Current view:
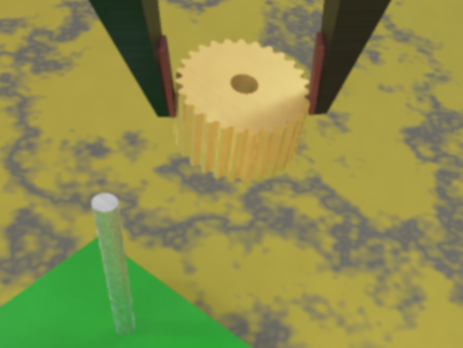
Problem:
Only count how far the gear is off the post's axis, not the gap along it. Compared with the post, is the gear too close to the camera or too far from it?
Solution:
Too far
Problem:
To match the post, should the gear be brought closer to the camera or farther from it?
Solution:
Closer
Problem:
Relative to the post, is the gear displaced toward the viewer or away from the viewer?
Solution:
Away from the viewer
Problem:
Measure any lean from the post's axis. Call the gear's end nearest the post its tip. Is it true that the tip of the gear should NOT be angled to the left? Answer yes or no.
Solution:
yes
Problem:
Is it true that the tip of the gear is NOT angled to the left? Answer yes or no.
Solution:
no
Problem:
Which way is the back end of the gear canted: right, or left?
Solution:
It's canted right.
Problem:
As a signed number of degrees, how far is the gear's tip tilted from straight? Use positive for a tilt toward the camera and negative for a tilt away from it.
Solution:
-6°
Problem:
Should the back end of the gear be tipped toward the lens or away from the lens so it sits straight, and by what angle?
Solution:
Away from the lens, 6°
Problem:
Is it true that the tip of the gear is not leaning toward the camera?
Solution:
Yes
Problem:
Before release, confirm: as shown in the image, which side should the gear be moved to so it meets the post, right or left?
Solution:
Left
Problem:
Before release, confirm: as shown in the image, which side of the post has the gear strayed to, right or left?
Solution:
Right
